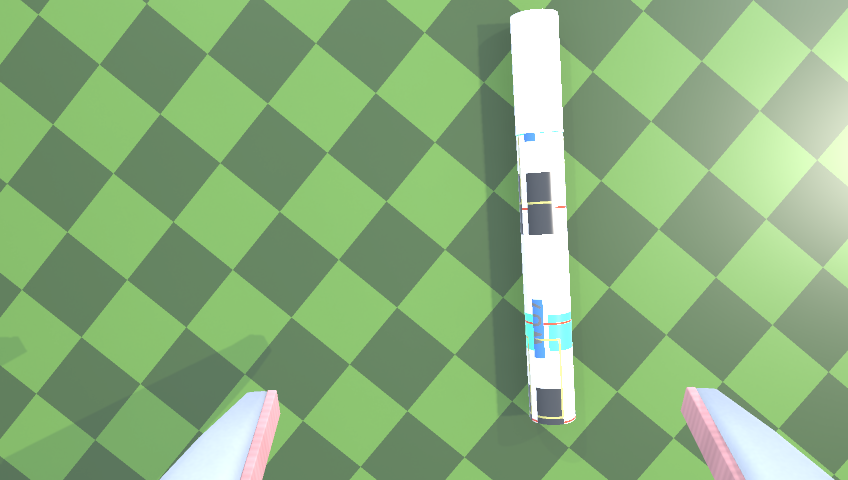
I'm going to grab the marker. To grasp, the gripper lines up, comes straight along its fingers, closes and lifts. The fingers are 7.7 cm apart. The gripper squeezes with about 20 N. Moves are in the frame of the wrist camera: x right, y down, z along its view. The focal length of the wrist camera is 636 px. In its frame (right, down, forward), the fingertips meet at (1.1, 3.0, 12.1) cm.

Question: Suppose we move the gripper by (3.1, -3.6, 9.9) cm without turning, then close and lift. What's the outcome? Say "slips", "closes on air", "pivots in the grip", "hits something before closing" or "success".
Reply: success

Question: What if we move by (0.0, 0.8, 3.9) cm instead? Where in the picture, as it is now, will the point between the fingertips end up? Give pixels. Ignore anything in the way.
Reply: (466, 391)
